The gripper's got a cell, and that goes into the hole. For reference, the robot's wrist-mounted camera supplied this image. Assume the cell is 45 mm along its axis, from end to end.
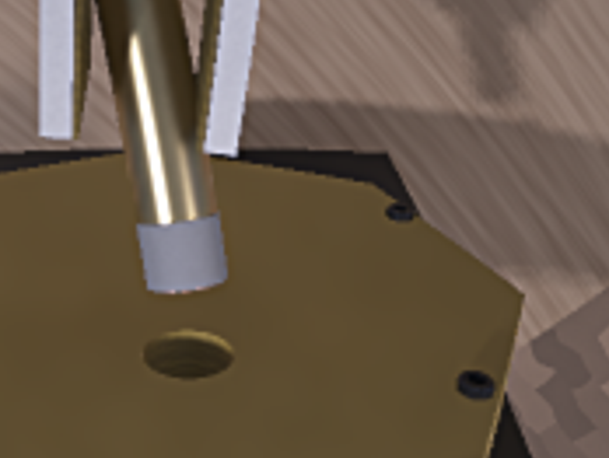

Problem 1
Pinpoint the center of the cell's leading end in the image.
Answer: (187, 284)
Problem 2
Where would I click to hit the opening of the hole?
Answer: (188, 353)
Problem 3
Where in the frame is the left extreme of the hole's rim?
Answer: (142, 353)
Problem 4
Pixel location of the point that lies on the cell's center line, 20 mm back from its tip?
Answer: (162, 130)
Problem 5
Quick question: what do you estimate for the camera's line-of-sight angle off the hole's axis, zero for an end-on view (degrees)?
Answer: 58.6 degrees
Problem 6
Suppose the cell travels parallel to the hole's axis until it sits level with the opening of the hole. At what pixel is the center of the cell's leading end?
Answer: (188, 353)
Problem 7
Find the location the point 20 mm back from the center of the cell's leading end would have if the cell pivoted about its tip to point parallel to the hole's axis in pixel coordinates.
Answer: (184, 137)
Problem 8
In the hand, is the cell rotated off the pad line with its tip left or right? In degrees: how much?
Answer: right, 14.6 degrees
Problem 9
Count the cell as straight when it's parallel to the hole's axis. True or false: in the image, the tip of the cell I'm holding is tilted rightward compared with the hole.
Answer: True
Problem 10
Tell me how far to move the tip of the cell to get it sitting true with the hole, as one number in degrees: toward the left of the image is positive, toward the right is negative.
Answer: 7.8°
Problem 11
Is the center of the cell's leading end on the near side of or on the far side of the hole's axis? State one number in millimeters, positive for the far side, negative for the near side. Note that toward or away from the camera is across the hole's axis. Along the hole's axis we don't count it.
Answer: 0.1
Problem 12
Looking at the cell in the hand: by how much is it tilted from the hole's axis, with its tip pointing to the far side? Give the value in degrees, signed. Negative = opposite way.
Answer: -16.0
